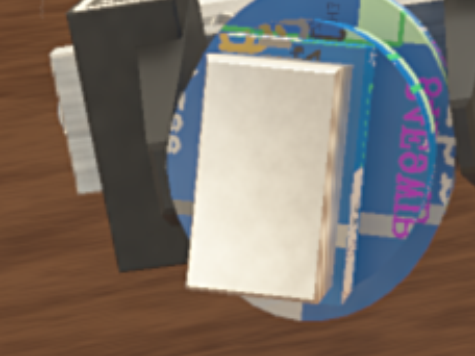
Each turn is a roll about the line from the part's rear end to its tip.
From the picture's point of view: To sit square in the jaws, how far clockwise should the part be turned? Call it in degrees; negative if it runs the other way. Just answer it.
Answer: -14

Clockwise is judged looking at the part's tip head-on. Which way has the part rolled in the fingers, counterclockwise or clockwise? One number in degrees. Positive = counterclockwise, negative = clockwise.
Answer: -14

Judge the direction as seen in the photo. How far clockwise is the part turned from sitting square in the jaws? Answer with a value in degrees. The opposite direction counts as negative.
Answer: 14

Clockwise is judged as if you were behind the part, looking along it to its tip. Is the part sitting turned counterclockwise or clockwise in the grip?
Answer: counterclockwise
